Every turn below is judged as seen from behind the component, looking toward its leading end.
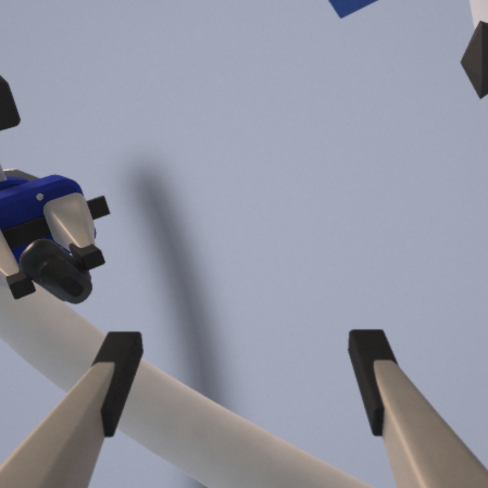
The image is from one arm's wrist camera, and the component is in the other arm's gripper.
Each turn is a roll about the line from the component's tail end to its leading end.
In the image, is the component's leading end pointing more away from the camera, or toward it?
Toward
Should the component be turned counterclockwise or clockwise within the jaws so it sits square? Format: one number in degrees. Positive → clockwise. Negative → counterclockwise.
-28.1
